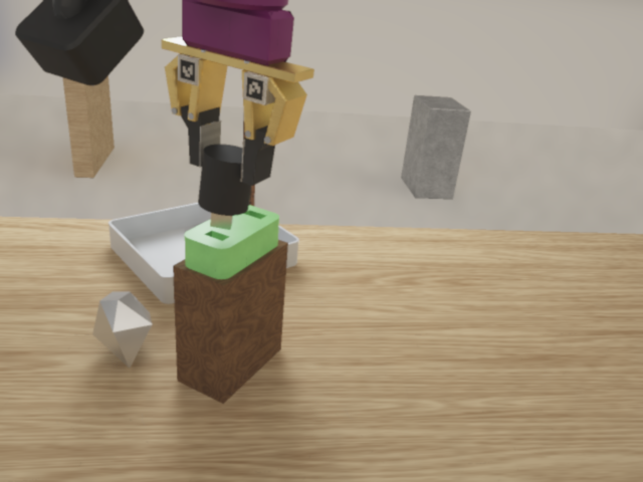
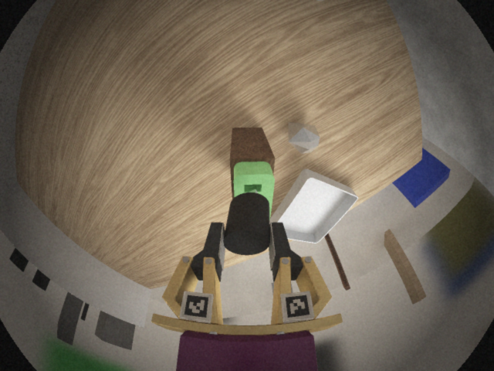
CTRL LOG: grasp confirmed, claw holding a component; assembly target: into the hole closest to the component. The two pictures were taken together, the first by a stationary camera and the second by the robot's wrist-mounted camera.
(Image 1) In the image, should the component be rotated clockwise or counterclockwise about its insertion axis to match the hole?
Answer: clockwise

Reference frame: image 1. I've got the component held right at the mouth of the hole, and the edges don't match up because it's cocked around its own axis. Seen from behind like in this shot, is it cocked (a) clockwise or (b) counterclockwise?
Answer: b

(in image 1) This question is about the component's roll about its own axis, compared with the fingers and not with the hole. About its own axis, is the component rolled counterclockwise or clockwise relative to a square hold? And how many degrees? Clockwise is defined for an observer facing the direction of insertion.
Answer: 28 degrees counterclockwise

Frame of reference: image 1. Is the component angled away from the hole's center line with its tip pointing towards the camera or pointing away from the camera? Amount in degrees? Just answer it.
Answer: 4 degrees away

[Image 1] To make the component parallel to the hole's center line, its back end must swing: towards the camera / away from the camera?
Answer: Away

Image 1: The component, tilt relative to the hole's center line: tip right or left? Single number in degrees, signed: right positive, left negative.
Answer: -5

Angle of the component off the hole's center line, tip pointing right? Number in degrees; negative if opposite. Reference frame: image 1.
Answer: -5
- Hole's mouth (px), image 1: [217, 235]
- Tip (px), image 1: [220, 226]
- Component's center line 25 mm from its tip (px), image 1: [224, 196]
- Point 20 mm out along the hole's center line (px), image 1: [217, 211]
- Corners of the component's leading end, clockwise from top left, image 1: [212, 222], [231, 225], [230, 230], [210, 226]
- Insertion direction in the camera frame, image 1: [-0.09, 0.89, 0.45]
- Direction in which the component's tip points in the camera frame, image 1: [-0.19, 0.85, 0.49]
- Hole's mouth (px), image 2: [252, 188]
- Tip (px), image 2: [250, 194]
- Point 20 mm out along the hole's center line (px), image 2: [254, 201]
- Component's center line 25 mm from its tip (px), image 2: [248, 212]
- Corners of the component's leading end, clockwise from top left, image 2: [242, 194], [255, 189], [258, 194], [245, 199]
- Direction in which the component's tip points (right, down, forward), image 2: [0.07, -0.59, 0.81]
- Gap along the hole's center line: 8.4 mm
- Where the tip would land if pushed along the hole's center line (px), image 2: [249, 189]
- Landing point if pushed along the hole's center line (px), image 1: [220, 236]
